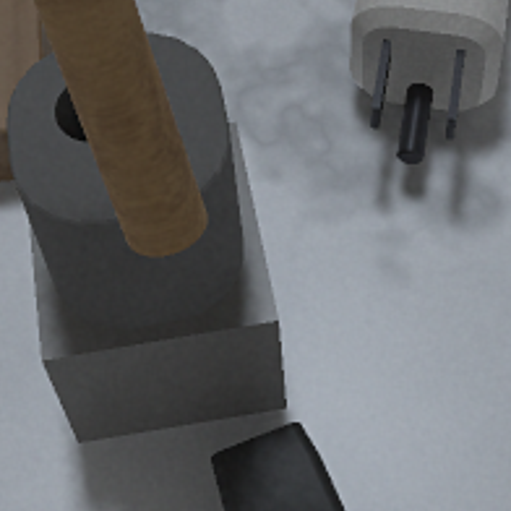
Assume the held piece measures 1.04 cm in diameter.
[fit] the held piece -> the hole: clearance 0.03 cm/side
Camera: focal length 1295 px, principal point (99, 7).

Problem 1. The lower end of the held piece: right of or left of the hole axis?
right

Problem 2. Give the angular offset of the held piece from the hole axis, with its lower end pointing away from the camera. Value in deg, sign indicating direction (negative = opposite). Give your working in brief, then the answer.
If it were straight, the held piece would be seen about 29° from end-on
It's seen about 50° from end-on
Its back end leans 50 - 29 = 21° farther from the camera, so its lower end points closer to the camera
Answer: -21

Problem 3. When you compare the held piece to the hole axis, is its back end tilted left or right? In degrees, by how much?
left, 5°

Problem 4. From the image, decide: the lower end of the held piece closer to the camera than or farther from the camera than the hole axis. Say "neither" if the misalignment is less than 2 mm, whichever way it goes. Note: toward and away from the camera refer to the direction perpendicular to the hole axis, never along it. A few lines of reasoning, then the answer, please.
Lower end at (166, 226), hole at (94, 108)
Gap along the axis ≈ 6.1 mm
Pushed straight in, it lands at (171, 249)
Its miss has a component of 155.8 px closer to the camera
Scale that way ≈ 6.53 px/mm
Offset = 155.8 / 6.53 = 23.9 mm
Answer: closer

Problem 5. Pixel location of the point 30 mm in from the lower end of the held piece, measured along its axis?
(94, 27)

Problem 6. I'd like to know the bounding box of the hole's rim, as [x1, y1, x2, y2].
[54, 75, 134, 142]

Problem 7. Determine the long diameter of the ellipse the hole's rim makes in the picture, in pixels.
80 px

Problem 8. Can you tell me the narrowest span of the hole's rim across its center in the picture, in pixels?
66 px

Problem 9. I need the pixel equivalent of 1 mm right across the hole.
7.3

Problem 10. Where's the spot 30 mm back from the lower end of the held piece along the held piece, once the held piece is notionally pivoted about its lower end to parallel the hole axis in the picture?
(135, 86)
